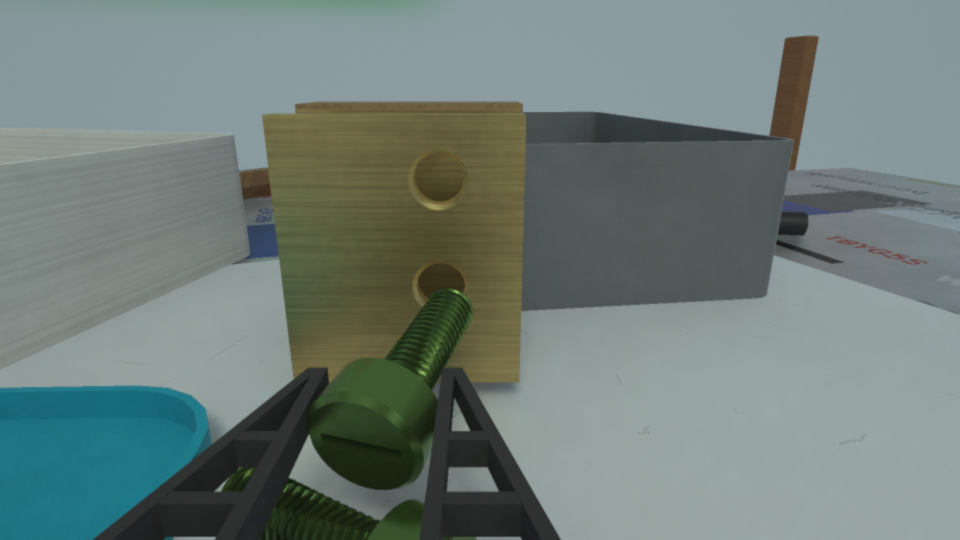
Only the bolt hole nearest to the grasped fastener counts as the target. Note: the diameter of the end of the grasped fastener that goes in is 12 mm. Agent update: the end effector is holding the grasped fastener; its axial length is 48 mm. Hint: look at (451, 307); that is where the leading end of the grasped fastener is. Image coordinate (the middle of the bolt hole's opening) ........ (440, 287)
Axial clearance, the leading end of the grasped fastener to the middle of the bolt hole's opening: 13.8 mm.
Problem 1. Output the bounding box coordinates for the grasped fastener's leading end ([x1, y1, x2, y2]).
[429, 287, 473, 327]

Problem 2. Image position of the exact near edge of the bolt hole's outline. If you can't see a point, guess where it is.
(444, 265)

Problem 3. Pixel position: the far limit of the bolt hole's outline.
(437, 309)

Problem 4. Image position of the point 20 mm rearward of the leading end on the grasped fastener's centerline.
(420, 355)

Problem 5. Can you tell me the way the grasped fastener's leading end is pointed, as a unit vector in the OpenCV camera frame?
[0.29, -0.46, 0.84]

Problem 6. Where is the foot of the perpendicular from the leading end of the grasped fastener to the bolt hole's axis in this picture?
(437, 306)

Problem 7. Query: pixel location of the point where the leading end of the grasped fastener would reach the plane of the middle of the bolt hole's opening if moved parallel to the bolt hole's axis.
(453, 288)

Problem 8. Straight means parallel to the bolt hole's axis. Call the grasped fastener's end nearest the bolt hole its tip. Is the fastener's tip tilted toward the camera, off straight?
Yes.

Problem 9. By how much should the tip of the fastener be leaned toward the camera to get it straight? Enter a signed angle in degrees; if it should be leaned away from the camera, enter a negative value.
-13°

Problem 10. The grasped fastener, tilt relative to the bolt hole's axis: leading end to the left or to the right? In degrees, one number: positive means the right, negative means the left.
15

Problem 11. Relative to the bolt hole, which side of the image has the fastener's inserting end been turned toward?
Right

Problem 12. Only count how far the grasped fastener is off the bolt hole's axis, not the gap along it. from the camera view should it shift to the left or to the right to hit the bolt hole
to the left

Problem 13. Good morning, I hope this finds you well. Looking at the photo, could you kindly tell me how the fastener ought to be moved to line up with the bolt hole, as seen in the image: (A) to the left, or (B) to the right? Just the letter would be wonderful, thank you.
A
